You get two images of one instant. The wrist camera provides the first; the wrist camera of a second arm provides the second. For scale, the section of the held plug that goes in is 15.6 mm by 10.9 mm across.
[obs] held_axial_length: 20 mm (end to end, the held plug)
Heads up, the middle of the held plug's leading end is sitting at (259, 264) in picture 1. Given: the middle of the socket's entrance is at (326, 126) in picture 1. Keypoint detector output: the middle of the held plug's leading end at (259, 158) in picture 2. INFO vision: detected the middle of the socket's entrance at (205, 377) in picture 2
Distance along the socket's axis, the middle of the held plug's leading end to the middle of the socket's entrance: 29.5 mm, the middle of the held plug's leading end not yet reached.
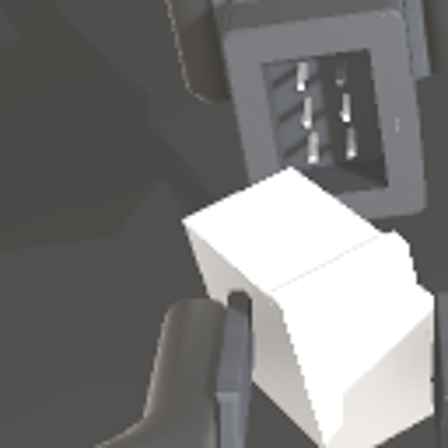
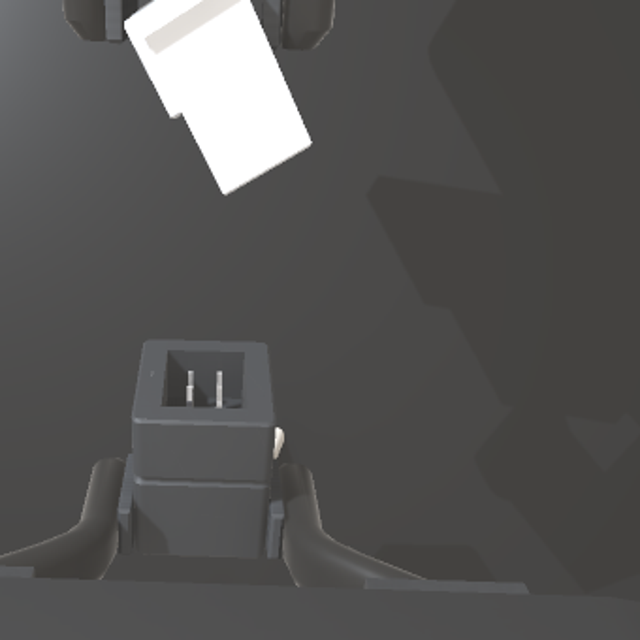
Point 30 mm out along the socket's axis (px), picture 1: (319, 259)
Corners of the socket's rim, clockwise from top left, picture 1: (260, 63), (369, 48), (389, 187), (285, 201)
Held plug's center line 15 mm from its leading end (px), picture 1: (339, 333)
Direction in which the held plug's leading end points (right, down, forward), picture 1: [-0.47, -0.43, 0.77]
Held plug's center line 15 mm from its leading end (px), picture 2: (199, 31)
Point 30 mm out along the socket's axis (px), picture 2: (212, 153)
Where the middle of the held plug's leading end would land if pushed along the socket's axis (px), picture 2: (245, 378)
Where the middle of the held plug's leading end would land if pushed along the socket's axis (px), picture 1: (274, 133)
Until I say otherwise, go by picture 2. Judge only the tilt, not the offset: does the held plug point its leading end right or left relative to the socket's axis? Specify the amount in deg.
Right, 30°
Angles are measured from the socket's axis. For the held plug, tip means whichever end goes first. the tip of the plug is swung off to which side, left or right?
right
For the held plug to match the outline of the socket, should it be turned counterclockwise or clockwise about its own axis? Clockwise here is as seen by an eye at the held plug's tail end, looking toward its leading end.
Clockwise
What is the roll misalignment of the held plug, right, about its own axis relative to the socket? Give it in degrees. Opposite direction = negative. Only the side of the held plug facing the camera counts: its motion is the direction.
6
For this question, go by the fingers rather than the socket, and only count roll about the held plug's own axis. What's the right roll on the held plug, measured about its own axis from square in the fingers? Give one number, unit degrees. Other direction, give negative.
16
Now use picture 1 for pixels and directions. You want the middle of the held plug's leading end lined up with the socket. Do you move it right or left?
Right
